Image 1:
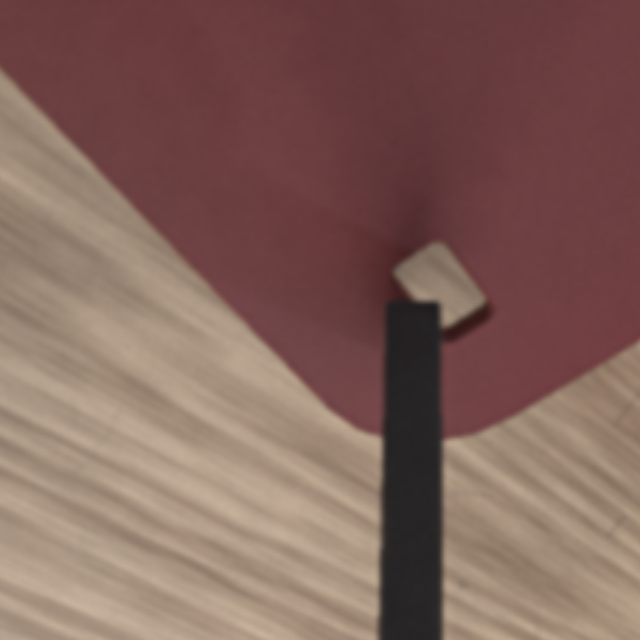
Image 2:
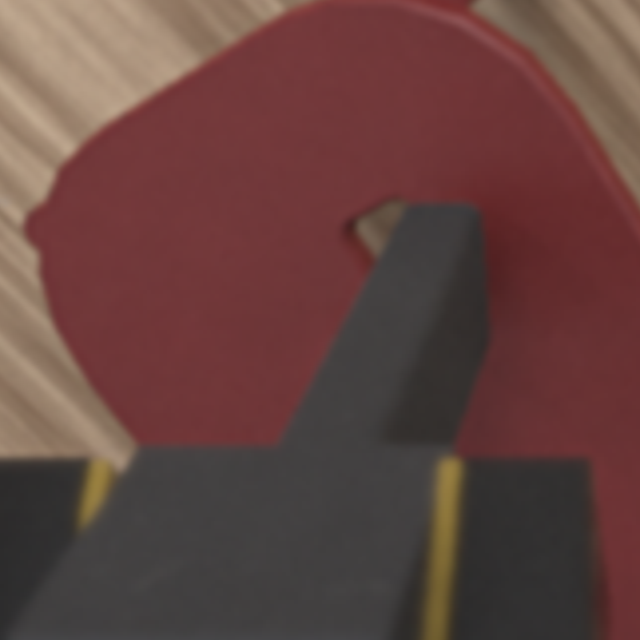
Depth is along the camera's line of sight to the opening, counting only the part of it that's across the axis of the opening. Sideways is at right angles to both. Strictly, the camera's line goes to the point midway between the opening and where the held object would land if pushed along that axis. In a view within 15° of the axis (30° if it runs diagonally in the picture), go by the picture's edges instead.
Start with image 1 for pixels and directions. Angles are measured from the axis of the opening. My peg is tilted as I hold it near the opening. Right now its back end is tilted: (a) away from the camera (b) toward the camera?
a
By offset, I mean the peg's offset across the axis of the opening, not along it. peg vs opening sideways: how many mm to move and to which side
5 mm, right
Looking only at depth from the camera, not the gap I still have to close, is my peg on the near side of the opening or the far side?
It's on the far side.
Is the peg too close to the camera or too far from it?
Too far
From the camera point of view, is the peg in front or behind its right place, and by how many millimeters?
Behind, 1 mm
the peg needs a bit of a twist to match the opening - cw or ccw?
ccw
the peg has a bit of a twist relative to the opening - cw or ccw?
cw
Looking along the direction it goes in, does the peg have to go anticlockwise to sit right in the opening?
Yes
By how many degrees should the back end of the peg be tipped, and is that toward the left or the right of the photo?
14°, toward the right.
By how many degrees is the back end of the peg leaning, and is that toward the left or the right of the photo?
14°, toward the left.
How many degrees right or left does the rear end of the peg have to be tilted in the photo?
14° right.
